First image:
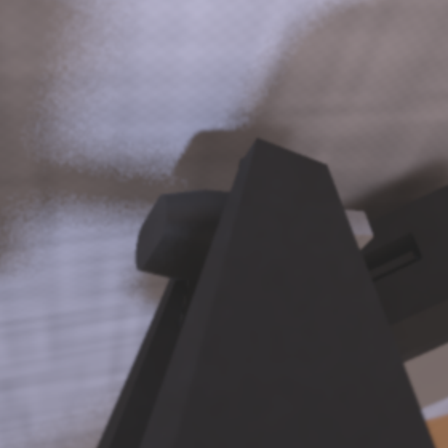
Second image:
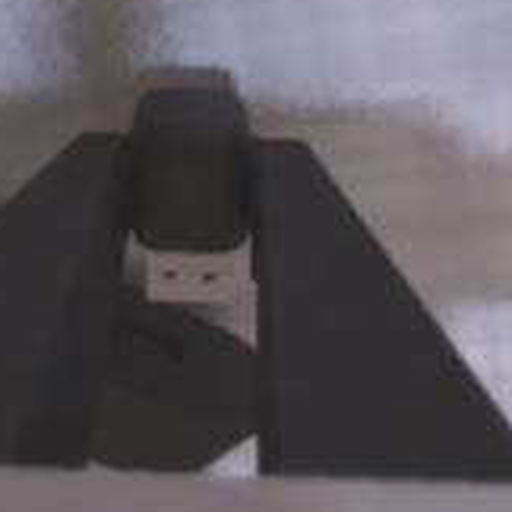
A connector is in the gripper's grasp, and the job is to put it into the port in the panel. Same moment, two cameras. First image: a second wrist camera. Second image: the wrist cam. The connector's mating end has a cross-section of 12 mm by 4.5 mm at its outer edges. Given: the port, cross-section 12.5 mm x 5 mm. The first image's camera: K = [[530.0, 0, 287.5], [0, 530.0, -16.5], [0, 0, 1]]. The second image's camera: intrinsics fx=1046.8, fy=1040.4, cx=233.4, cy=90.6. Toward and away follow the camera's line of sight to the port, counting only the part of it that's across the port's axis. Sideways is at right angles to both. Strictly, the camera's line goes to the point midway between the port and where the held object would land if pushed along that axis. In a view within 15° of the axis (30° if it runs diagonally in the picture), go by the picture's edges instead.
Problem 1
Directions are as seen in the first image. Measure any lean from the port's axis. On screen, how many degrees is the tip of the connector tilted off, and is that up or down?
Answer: 7°, up

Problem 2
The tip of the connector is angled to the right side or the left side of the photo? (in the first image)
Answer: It is angled to the right side.

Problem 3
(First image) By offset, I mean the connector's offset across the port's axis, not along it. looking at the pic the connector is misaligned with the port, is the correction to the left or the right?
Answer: to the right

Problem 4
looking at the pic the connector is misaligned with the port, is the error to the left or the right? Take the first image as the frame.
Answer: to the left

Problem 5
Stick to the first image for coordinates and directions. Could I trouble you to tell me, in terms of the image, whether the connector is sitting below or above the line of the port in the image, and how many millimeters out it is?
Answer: Below, 1.1 mm
